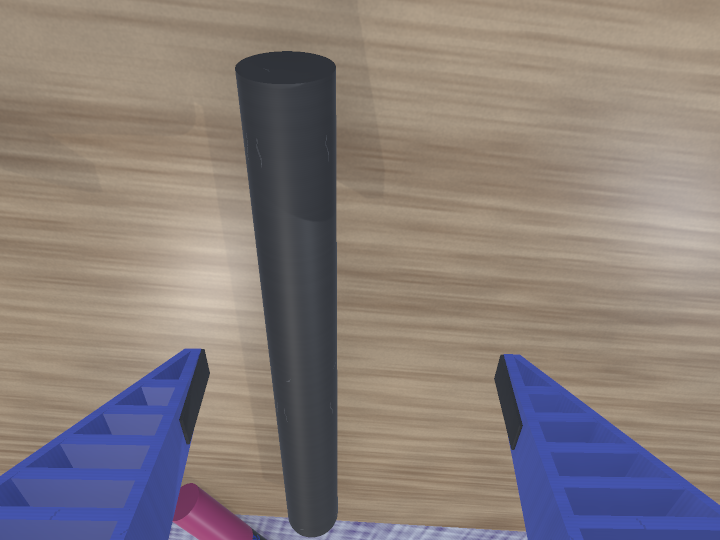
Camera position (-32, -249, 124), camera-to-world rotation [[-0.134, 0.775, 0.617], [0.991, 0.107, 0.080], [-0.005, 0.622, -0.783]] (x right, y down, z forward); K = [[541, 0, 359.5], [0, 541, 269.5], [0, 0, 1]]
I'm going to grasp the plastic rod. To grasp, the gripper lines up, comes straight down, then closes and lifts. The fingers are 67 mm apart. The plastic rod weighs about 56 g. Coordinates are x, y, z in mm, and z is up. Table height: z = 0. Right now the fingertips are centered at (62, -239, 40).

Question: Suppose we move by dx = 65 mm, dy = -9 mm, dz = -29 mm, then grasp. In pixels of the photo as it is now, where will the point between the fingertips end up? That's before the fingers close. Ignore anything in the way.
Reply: (305, 424)

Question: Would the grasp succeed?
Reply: Yes

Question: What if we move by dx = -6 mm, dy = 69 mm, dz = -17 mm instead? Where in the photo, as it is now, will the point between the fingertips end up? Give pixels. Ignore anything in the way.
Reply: (620, 322)

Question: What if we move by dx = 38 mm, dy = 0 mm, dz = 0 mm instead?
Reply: (335, 456)

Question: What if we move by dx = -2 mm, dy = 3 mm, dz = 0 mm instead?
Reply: (367, 359)

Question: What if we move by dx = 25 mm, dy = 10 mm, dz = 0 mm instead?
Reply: (376, 431)

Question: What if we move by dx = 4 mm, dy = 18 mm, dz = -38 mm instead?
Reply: (415, 280)

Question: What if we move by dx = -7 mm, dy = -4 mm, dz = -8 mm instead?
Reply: (338, 315)
